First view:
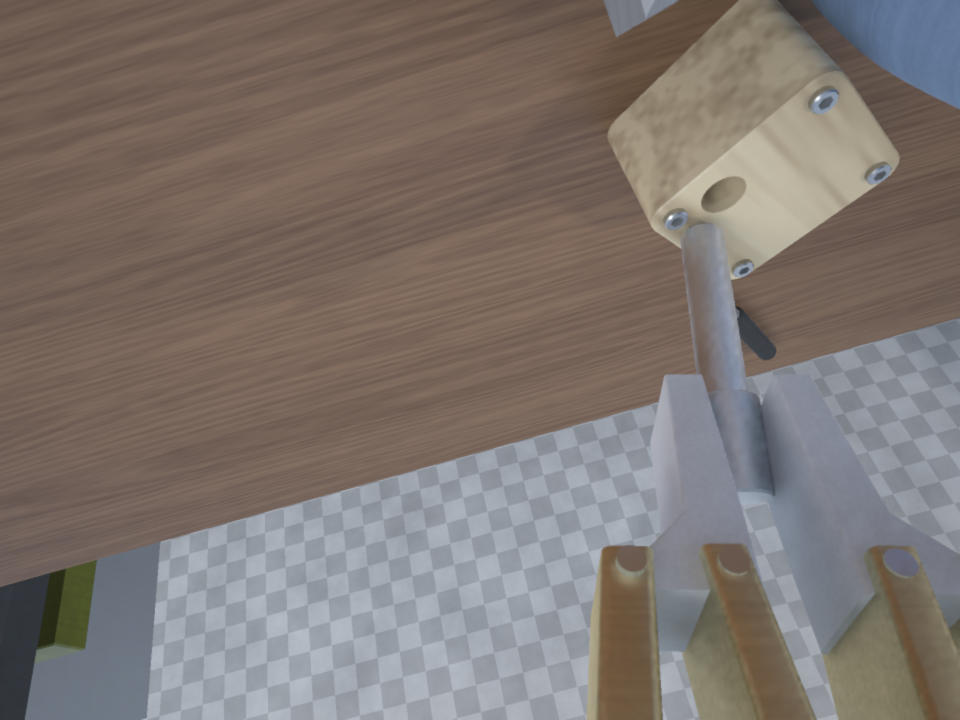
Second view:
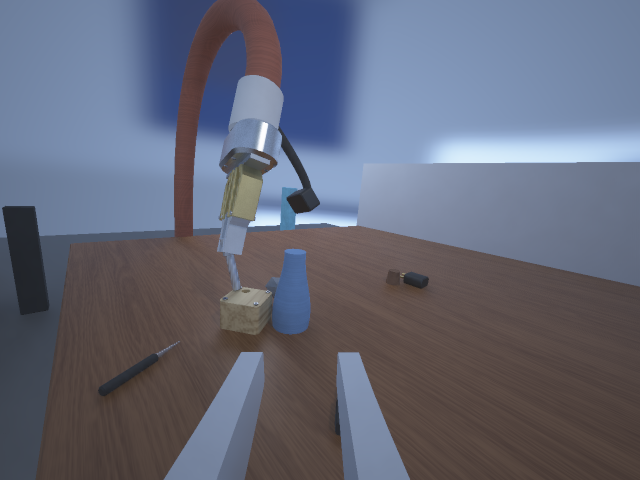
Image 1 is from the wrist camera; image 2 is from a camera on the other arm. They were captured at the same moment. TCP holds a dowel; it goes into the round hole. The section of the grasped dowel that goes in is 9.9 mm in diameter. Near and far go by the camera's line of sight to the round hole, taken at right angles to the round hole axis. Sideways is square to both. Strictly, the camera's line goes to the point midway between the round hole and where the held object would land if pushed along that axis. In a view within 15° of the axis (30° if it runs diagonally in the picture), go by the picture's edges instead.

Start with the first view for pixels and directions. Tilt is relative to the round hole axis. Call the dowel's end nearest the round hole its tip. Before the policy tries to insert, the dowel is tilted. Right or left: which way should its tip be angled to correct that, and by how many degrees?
Left, 16.4 degrees

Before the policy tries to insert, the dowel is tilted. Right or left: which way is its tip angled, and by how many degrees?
Right, 16.4 degrees

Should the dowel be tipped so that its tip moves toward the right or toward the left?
Its tip should move toward the left.

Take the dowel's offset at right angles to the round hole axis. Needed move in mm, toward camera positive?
5.9 mm

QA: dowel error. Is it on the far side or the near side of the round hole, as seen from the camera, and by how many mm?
Far side, 5.9 mm

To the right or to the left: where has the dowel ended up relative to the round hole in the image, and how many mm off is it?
To the left, 8.2 mm

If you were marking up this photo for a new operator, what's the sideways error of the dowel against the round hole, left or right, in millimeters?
Left, 8.2 mm
